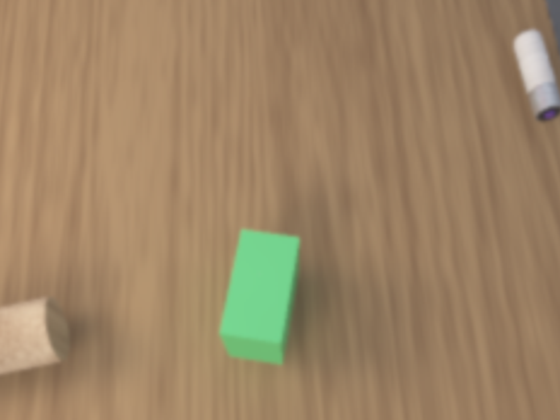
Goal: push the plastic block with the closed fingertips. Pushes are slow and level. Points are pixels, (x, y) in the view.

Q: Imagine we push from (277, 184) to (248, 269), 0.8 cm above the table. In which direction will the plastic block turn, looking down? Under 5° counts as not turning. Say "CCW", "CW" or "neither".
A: CCW
